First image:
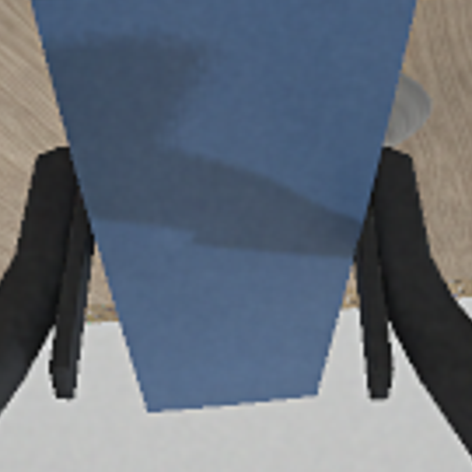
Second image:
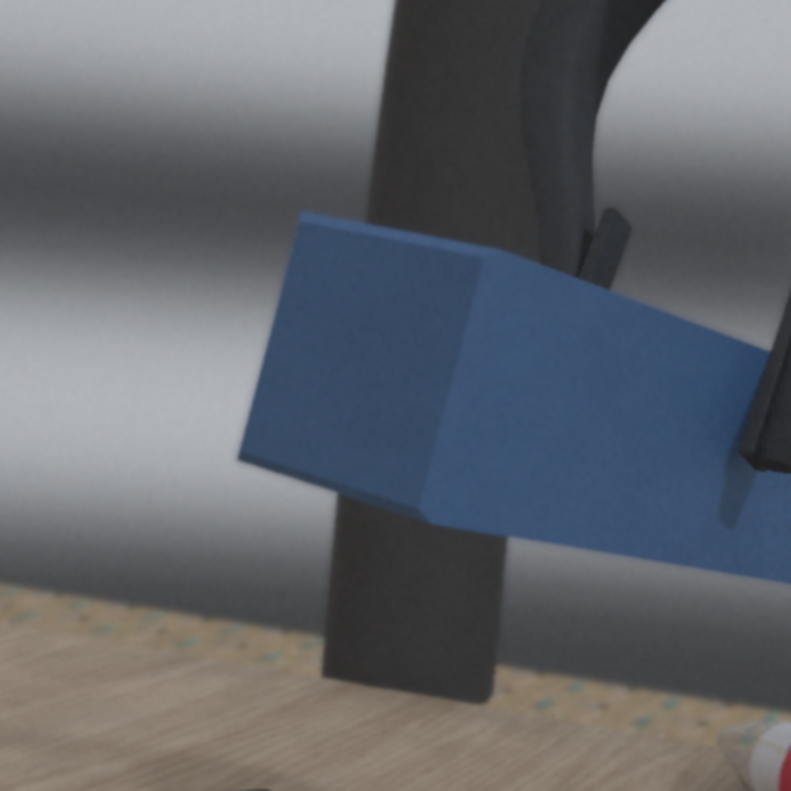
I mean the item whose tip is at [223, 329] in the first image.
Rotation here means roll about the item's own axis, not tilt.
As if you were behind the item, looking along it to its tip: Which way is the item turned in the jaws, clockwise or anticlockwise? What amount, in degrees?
6° anticlockwise
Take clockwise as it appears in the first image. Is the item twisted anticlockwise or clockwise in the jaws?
Anticlockwise
